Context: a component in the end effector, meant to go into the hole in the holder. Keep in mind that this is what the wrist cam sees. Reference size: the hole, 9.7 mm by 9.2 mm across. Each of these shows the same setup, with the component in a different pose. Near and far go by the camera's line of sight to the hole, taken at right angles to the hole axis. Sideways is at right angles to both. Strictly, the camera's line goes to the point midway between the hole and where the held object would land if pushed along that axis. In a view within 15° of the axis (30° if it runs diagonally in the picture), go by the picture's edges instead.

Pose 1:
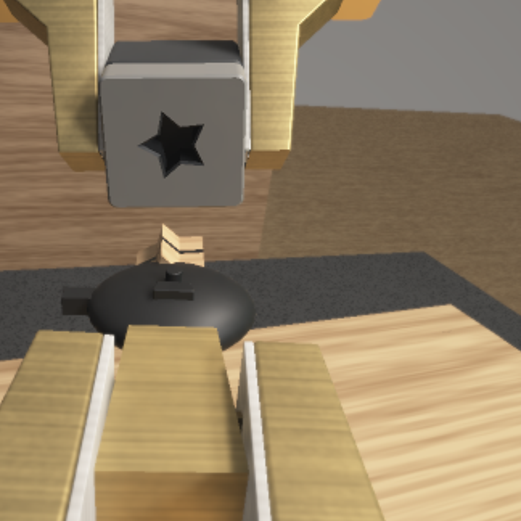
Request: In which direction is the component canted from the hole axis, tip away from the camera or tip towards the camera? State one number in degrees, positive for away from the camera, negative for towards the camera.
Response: 0
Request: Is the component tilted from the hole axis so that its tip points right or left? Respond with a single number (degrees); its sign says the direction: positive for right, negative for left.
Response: -1
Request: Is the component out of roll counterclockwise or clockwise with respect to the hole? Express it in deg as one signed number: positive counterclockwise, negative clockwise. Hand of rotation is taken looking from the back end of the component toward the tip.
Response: -4

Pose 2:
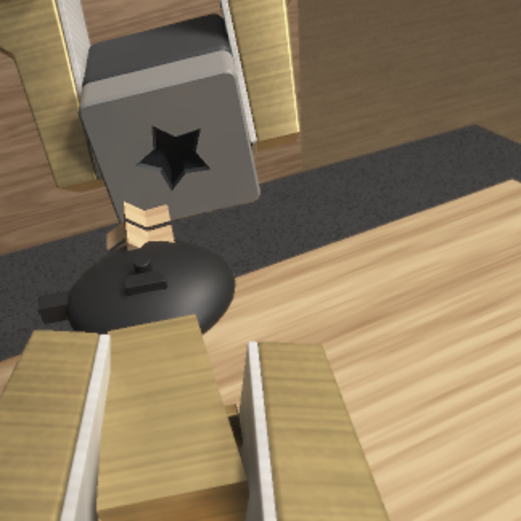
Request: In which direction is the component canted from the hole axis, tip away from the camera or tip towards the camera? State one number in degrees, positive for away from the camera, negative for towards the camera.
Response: -1
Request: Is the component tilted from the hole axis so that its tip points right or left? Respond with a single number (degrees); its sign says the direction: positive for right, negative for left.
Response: -5
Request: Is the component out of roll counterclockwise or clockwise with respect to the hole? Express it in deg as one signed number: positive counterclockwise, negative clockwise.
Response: -5

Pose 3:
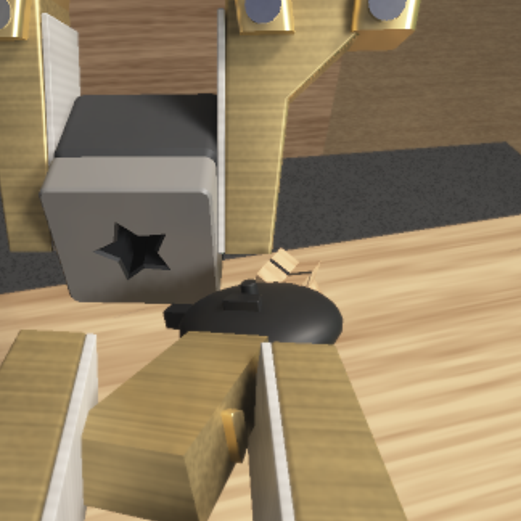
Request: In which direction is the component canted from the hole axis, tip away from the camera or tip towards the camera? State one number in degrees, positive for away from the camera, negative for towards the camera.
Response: 17
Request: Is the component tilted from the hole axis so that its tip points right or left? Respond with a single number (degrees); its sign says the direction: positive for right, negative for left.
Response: 23
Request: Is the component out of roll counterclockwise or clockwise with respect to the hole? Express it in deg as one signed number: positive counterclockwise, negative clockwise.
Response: 13

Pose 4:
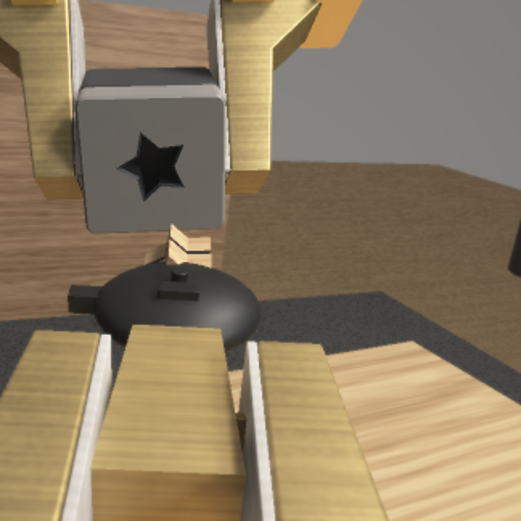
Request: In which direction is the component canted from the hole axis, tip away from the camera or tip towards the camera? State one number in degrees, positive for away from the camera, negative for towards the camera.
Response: -4
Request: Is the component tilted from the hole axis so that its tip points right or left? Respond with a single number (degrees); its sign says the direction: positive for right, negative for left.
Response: 6
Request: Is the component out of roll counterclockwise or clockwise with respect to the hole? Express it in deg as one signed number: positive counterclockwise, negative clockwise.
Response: -3

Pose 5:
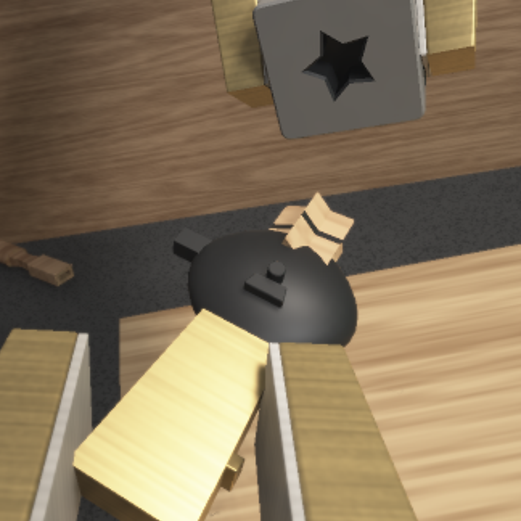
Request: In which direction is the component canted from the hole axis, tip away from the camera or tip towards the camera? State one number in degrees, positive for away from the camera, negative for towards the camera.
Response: -11
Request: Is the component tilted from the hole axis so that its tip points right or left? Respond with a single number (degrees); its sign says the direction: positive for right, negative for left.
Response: 15
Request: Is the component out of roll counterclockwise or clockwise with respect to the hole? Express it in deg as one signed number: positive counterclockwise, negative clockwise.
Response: -26

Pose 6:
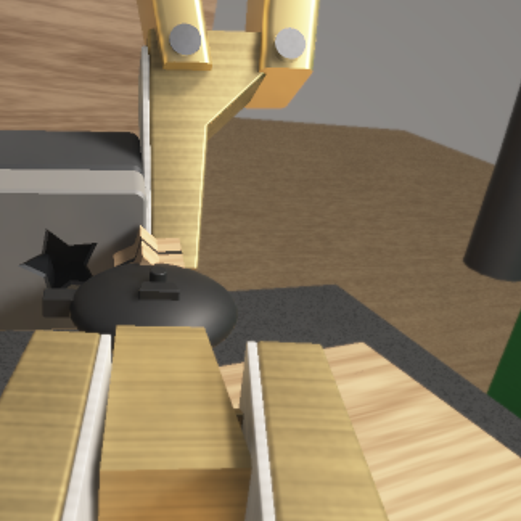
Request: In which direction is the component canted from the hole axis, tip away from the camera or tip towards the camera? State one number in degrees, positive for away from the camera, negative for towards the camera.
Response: 0
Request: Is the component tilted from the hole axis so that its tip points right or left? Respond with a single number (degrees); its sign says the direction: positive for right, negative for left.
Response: 0
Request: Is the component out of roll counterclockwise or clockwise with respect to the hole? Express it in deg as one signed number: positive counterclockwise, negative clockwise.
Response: -2

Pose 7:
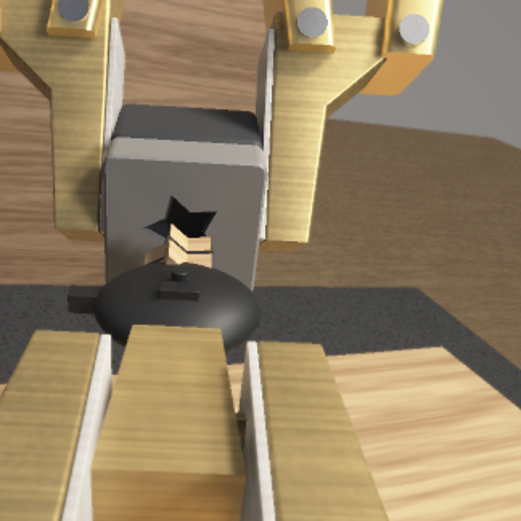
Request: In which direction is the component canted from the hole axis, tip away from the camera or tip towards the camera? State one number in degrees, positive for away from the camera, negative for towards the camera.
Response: 0
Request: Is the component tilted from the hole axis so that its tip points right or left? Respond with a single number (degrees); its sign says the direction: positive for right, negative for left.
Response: 0
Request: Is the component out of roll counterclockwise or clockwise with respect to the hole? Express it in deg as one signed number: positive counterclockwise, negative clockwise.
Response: 0

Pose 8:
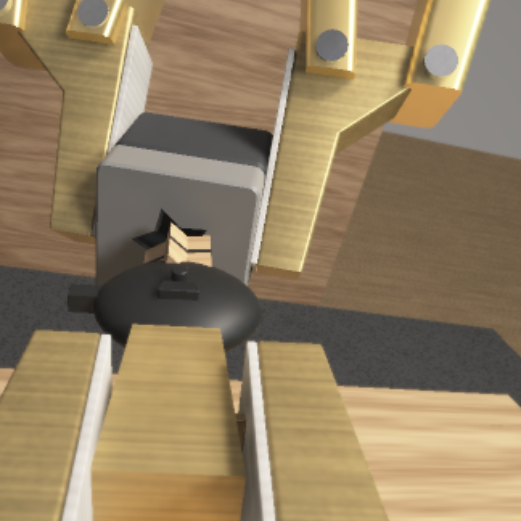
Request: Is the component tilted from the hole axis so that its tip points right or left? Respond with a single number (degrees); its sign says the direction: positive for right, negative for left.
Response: -10
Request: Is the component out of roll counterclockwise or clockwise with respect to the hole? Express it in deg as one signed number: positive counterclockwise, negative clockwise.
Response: 2
